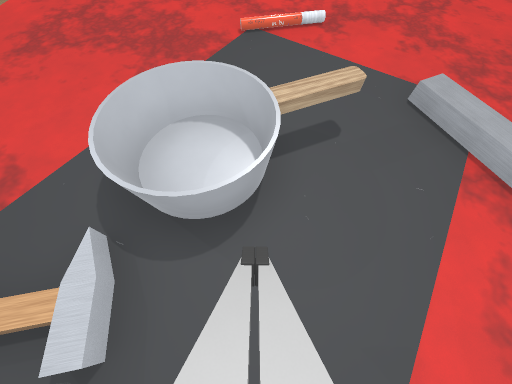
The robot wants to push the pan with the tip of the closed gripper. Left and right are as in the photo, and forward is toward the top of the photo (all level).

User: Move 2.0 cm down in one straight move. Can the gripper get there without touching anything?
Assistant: Yes

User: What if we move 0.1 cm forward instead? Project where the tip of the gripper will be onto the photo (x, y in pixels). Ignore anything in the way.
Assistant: (255, 255)

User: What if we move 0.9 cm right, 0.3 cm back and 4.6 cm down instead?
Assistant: (267, 275)

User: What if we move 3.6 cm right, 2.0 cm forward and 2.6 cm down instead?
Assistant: (303, 237)

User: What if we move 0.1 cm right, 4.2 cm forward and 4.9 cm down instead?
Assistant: (255, 221)

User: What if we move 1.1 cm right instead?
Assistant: (274, 257)

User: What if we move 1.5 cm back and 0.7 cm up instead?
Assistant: (255, 283)
